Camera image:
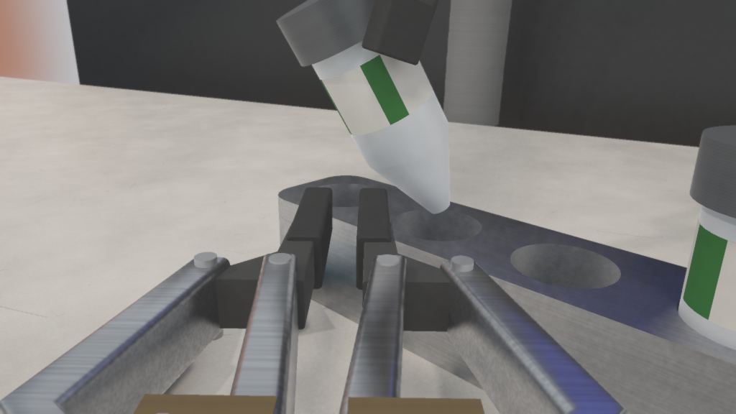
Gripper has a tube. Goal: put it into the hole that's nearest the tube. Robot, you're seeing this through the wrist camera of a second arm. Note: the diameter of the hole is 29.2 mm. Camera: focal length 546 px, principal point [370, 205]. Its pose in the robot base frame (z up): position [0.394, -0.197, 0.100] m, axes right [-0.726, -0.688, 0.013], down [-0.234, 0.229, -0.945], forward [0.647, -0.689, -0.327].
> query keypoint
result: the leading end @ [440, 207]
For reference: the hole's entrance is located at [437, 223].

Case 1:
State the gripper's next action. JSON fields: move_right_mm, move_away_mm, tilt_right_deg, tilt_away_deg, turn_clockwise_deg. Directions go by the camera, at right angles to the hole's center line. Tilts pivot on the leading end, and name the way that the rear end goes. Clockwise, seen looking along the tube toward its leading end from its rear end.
{"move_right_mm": -0.7, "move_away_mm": -2.1, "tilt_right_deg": 27, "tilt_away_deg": 11, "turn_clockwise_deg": 0}
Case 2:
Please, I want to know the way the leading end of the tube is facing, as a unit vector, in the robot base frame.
[-0.27, -0.40, -0.88]
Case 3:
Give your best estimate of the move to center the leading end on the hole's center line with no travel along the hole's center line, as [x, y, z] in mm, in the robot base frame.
[-0.7, 2.1, 0.0]
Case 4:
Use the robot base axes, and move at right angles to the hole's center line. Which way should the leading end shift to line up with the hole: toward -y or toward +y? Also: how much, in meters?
+y, 0.002 m
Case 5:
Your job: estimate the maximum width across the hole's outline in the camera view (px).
89 px
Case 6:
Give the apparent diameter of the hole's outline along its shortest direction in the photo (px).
31 px
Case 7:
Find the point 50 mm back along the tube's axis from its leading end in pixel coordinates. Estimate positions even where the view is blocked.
[370, 72]
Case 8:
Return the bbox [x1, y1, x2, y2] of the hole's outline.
[393, 209, 481, 240]
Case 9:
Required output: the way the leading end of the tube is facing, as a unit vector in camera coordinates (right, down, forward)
[0.46, 0.80, 0.39]
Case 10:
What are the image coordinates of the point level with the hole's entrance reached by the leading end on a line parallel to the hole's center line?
[439, 221]
